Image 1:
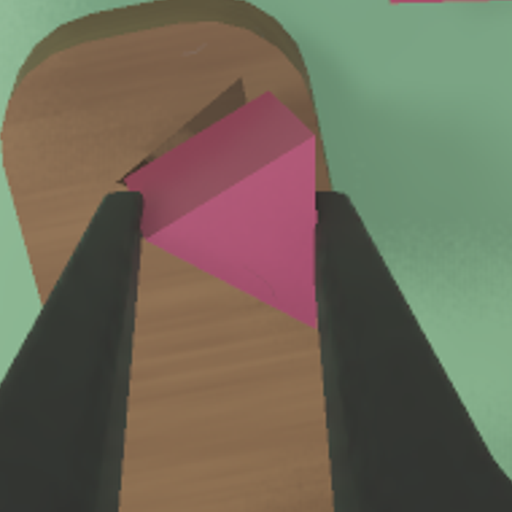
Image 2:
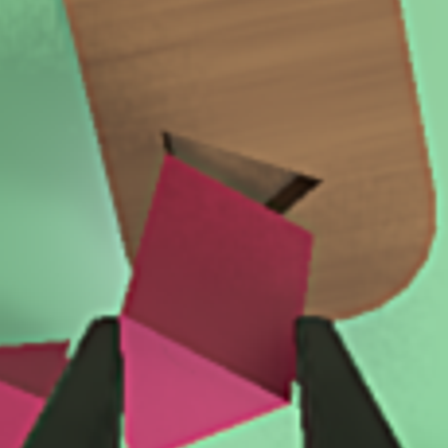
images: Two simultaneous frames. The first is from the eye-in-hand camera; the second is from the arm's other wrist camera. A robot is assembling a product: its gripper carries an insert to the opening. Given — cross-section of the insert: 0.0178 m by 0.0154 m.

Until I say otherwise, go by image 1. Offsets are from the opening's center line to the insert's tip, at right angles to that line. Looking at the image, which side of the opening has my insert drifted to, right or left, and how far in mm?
Right, 1 mm

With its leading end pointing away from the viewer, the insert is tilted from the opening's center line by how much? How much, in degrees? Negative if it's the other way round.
12.4

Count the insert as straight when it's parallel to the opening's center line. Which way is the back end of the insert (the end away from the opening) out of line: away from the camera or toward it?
Toward it

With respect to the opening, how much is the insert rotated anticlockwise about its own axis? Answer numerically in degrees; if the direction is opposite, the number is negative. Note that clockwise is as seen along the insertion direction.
-12.0

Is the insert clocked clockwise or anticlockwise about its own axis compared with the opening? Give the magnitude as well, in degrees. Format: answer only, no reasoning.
Clockwise, 12.0°

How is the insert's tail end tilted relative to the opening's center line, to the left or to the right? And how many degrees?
Right, 6.7°

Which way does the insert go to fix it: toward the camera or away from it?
Away from the camera, 1 mm.

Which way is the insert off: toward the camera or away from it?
Toward the camera, 1 mm.
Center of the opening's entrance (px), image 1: (210, 164)
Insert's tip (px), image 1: (221, 175)
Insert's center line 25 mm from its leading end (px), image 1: (253, 226)
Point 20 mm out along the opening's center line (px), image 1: (209, 243)
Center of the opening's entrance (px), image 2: (227, 200)
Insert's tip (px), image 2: (216, 228)
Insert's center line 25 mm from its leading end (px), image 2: (184, 371)
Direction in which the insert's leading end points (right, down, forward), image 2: [0.12, -0.50, 0.86]
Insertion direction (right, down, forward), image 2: [0.00, -0.31, 0.95]
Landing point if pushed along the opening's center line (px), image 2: (216, 210)
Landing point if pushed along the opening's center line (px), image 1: (221, 153)

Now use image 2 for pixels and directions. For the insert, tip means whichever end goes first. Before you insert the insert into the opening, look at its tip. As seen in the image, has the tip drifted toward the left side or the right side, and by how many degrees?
The right side, 7.0 degrees

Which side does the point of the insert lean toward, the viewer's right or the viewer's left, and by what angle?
The viewer's right, 7.0°
